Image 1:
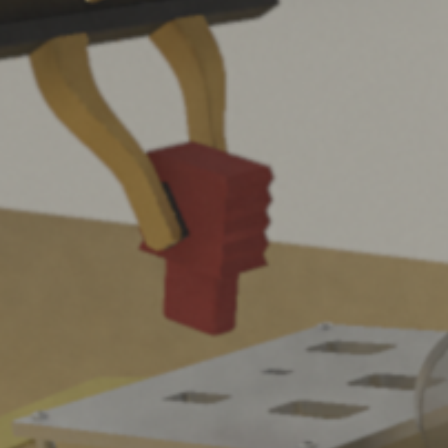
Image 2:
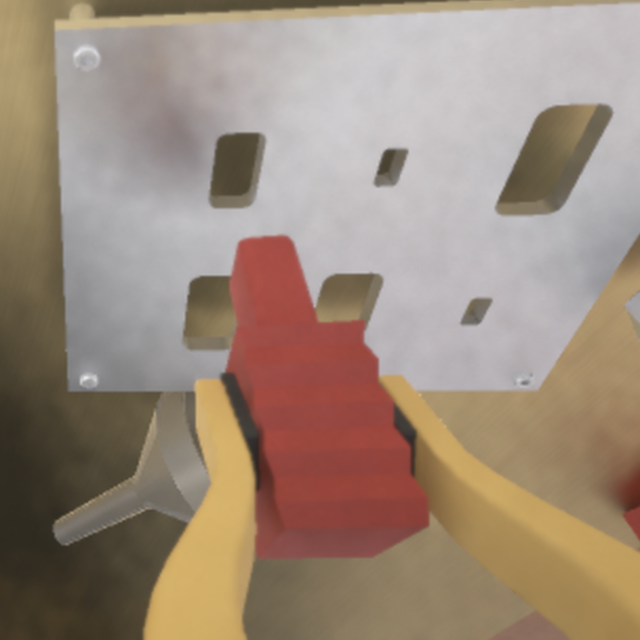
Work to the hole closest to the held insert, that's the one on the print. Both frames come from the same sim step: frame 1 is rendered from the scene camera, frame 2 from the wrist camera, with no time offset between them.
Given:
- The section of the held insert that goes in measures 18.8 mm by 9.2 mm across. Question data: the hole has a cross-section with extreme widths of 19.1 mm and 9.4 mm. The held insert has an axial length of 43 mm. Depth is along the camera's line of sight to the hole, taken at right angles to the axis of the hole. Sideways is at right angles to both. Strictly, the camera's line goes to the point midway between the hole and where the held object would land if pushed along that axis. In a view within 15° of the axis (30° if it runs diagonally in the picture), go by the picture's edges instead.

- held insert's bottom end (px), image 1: (198, 323)
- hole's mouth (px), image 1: (197, 397)
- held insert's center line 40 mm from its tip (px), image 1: (208, 170)
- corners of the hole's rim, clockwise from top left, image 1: (159, 399), (185, 391), (236, 395), (210, 404)
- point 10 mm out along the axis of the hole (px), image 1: (192, 360)
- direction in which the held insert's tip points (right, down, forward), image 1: [-0.12, 0.89, 0.44]
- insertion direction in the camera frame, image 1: [0.10, 0.95, 0.30]
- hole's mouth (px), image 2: (236, 172)
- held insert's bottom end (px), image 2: (258, 262)
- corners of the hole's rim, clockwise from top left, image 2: (217, 133), (267, 132), (253, 207), (207, 208)
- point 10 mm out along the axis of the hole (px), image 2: (249, 205)
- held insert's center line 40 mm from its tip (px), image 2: (326, 519)
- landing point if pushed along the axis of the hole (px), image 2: (232, 190)
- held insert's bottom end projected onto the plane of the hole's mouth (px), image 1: (209, 399)
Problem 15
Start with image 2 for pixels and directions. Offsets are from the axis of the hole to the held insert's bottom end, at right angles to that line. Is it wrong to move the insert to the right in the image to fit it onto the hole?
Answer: No
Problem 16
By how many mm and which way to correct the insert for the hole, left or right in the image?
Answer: 2 mm right
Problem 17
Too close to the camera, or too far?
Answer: Too far.
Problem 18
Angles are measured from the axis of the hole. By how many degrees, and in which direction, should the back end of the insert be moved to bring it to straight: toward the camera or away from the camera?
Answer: 14.4°, toward the camera
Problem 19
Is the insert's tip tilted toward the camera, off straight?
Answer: Yes.
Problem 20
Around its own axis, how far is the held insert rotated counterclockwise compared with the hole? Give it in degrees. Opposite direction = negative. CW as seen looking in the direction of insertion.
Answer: +4.4
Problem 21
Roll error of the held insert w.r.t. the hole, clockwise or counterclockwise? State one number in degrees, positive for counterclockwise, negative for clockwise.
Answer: +4.4
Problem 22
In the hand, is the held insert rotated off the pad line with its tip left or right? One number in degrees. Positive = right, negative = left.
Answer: -0.7
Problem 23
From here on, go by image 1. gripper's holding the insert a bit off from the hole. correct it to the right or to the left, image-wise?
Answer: to the left
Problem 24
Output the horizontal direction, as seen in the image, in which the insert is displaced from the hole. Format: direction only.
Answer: right
